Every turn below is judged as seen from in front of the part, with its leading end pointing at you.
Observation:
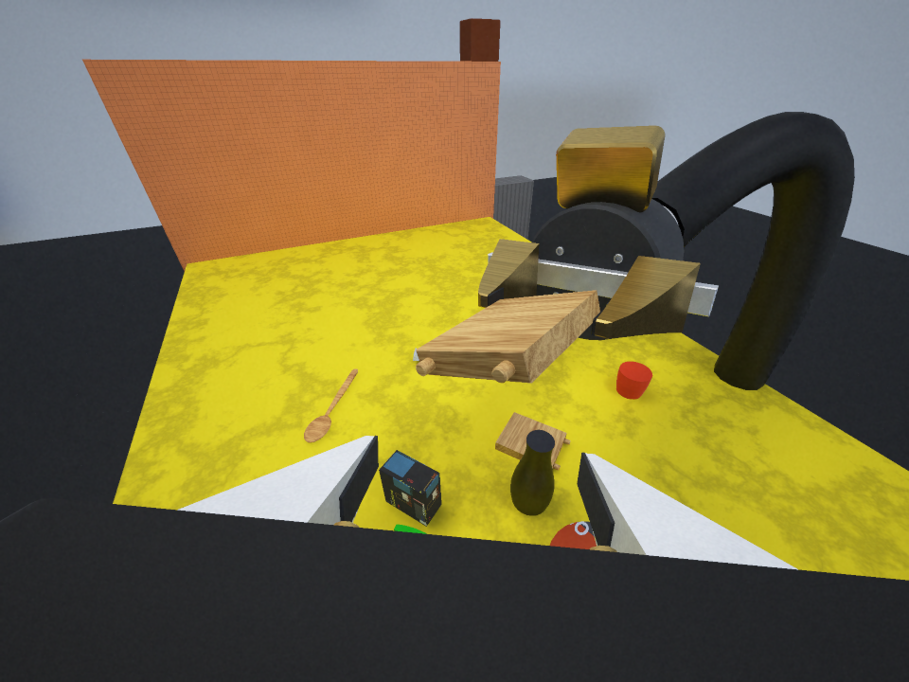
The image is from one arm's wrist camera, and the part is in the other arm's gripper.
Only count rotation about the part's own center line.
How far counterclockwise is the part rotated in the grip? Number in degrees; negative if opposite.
16
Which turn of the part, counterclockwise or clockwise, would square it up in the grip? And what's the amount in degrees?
clockwise, 16°
